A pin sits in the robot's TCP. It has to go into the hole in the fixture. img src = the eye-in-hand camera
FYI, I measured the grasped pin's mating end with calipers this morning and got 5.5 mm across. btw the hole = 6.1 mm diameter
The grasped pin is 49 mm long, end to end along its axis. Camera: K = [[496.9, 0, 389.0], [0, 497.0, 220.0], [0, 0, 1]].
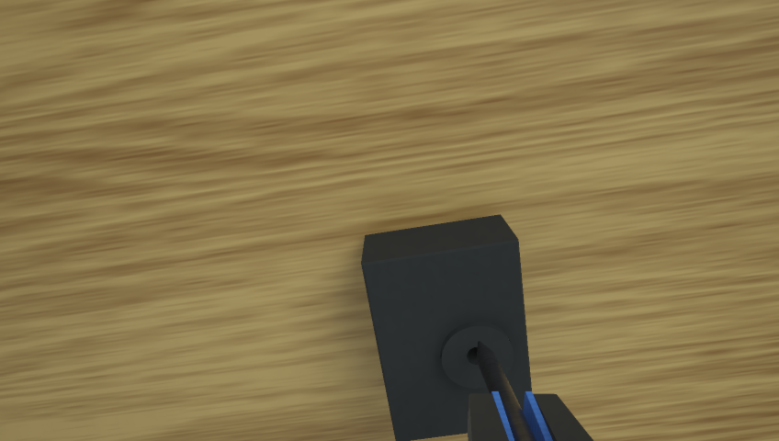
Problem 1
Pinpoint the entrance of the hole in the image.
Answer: [477, 357]
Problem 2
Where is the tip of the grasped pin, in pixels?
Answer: [479, 342]
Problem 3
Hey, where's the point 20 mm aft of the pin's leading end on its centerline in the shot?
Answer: [497, 384]
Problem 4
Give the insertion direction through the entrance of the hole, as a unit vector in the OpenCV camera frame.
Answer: [0.00, -0.31, 0.95]
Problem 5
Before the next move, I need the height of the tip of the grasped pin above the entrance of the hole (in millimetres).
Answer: 1.5
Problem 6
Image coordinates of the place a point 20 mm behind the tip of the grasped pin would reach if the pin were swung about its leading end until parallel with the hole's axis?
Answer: [492, 384]
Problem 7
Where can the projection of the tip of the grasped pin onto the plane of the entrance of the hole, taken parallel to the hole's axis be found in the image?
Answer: [478, 339]
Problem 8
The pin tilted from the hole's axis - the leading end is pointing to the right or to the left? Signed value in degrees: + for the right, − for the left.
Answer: -3.5
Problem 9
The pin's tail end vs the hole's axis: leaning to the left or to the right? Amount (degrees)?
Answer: 3.5° right
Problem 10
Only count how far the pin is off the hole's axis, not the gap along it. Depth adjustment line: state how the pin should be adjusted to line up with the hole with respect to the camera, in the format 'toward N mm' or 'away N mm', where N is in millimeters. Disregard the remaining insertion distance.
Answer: away 6.0 mm
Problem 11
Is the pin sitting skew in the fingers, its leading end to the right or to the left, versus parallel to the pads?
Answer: left
